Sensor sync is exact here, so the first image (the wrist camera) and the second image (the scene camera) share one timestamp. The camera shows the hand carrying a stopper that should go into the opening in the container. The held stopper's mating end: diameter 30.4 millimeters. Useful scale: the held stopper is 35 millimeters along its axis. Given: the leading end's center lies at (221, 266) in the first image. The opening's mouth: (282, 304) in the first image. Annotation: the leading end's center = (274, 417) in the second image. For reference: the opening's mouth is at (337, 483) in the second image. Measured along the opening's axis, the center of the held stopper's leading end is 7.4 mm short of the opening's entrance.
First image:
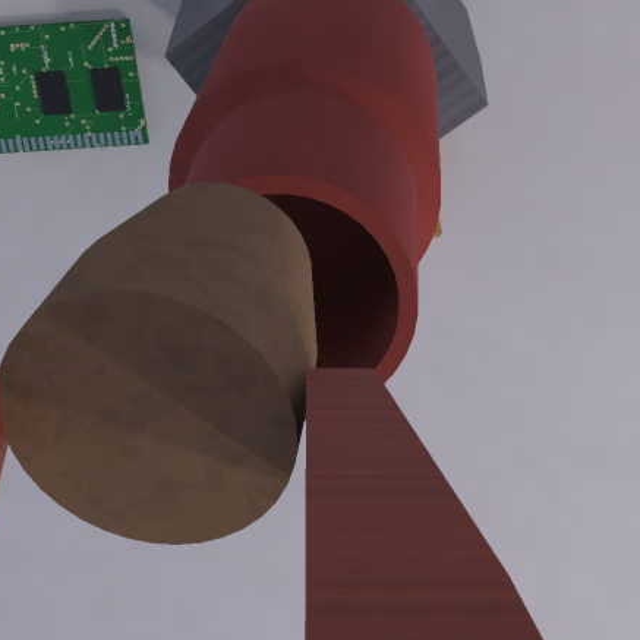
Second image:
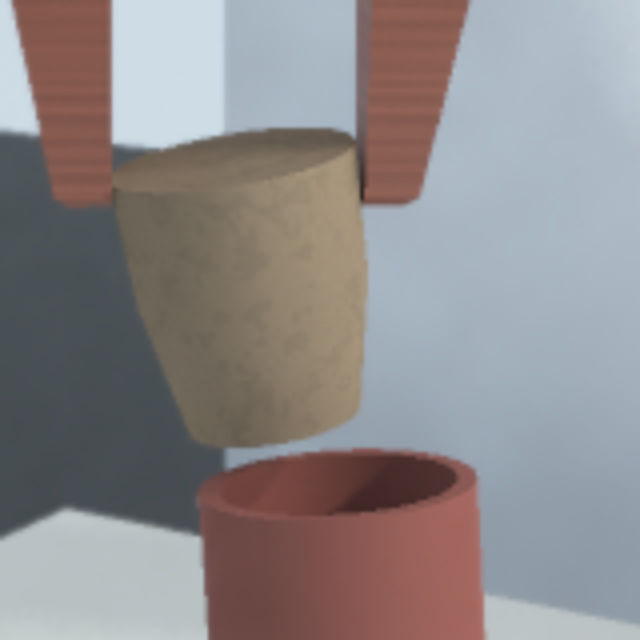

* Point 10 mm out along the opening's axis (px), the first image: (276, 338)
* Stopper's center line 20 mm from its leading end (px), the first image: (182, 348)
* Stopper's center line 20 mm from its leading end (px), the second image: (250, 273)
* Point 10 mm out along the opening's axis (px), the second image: (333, 408)
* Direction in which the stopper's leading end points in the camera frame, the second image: [0.14, 0.95, 0.27]
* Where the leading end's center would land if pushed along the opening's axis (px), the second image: (278, 471)
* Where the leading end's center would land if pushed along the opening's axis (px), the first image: (229, 243)
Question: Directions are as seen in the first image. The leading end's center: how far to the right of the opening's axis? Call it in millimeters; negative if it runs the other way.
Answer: -8.9
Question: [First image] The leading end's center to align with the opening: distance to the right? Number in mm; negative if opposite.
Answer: 8.9
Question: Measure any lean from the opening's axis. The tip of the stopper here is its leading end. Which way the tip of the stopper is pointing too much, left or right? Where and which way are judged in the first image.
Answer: It points too much to the right.
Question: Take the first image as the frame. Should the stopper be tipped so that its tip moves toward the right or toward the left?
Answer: Its tip should move toward the left.
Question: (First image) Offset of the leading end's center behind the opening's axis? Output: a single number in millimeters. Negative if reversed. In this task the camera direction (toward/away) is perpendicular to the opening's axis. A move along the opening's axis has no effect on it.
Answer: -6.6
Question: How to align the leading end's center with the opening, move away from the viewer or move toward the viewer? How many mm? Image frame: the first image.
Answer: Away, 6.6 mm
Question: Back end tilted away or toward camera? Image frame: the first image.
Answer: away
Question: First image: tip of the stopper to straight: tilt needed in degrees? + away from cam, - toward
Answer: +6°
